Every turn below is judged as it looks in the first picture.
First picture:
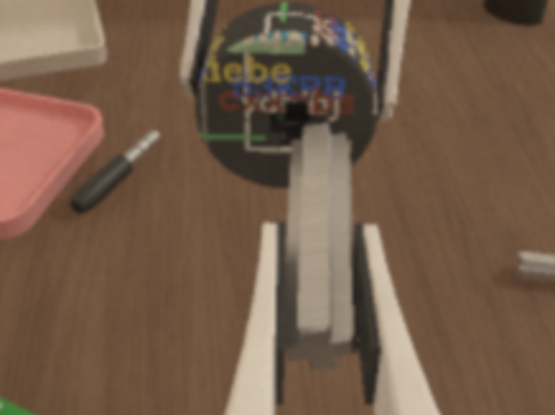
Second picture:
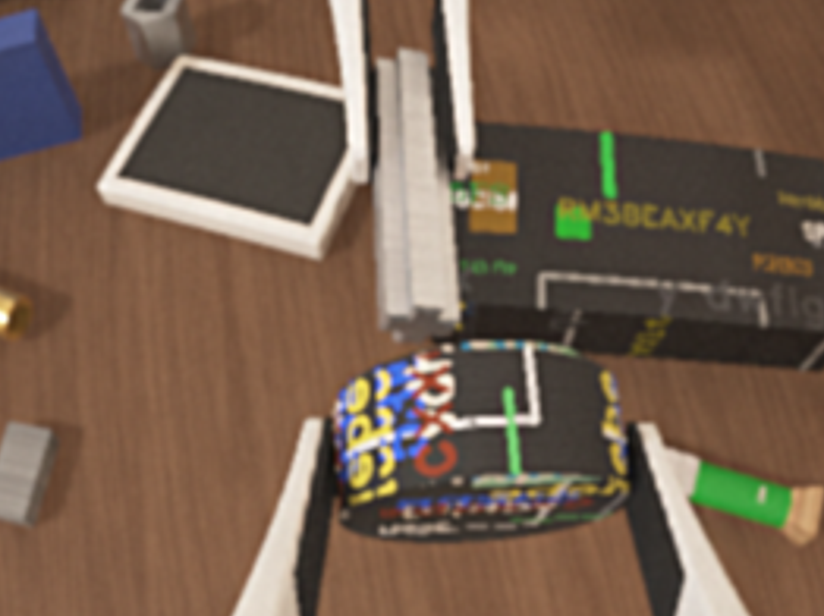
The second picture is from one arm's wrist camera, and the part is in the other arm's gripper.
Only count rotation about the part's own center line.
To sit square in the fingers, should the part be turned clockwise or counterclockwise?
Clockwise
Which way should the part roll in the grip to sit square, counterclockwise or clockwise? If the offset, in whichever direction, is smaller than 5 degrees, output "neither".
Clockwise
